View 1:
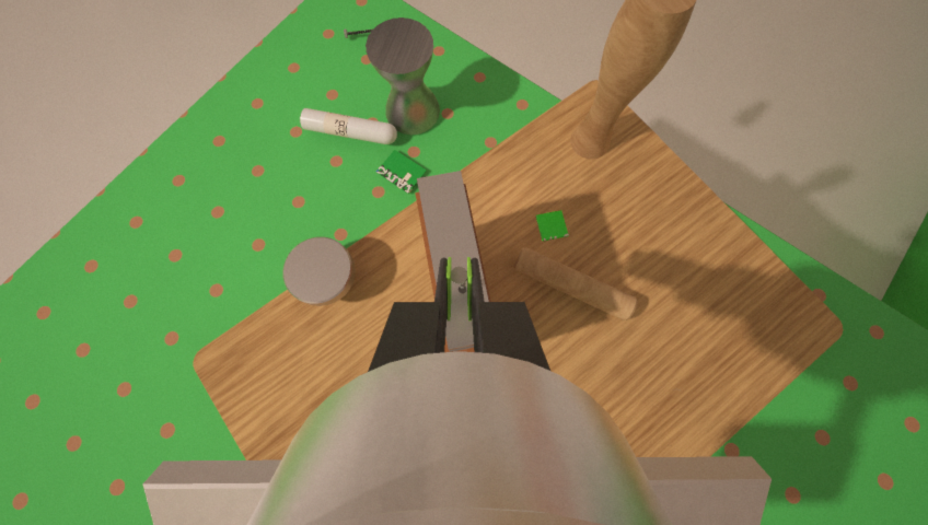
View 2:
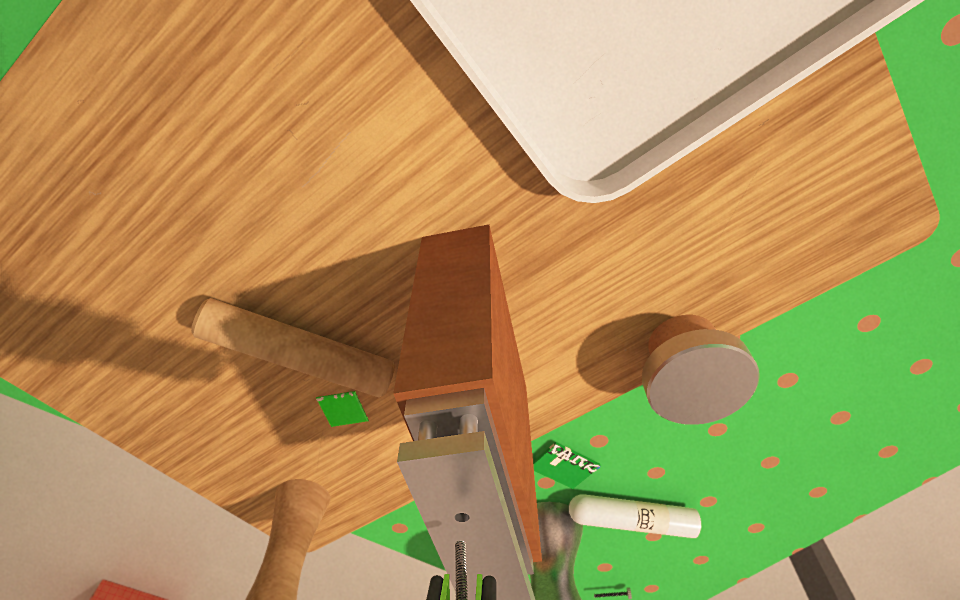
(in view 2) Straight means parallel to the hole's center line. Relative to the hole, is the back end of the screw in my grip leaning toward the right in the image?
Yes
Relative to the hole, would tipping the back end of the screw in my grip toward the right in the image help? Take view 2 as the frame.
No
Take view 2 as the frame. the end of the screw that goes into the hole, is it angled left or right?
left
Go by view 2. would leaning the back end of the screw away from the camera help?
yes
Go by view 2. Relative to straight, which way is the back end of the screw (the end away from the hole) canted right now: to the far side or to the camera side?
Camera side
